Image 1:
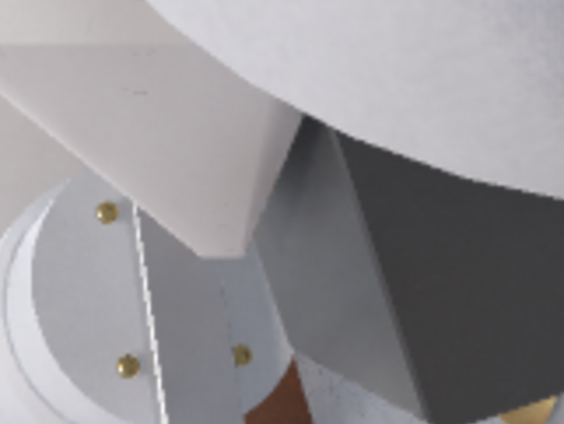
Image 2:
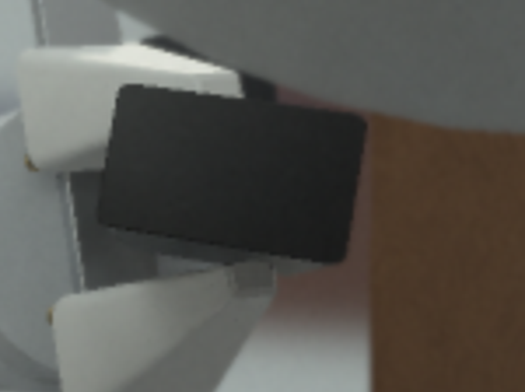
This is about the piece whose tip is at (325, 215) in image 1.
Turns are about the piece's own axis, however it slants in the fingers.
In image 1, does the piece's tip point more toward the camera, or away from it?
away

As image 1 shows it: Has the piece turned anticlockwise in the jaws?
yes

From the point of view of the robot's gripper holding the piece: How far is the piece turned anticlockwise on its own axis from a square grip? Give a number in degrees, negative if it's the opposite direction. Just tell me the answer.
19
